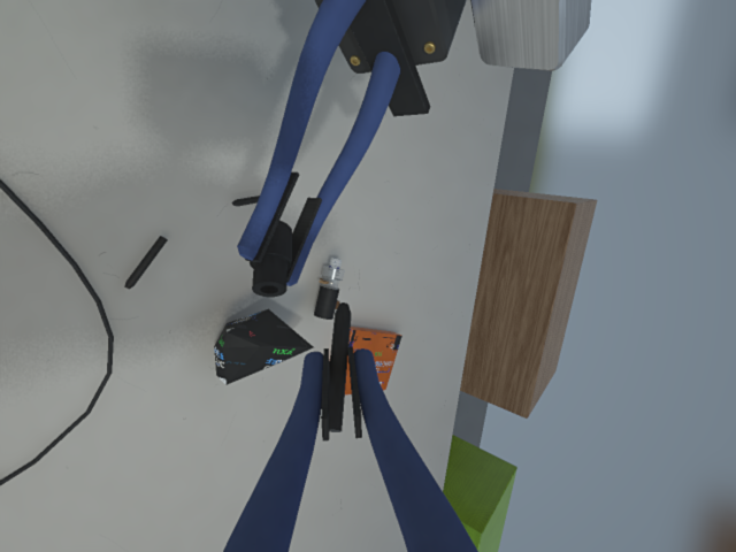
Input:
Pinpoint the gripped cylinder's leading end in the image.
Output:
[344, 304]
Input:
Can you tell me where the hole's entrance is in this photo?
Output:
[269, 289]
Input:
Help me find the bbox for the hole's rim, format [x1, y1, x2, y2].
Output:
[260, 285, 278, 293]
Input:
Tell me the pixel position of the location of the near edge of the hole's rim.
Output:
[268, 285]
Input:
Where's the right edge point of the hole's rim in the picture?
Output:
[278, 289]
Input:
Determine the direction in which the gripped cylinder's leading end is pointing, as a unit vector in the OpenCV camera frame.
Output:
[0.06, -0.87, 0.49]
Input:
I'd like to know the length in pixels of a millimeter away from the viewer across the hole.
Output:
1.4
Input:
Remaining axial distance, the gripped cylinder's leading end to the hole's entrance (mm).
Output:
5.8 mm
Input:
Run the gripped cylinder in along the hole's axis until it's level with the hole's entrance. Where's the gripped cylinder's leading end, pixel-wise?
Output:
[343, 288]
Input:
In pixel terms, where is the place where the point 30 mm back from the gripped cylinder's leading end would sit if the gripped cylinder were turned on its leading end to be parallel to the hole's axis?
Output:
[349, 397]
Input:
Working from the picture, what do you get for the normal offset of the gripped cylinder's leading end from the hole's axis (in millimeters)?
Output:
24.3 mm
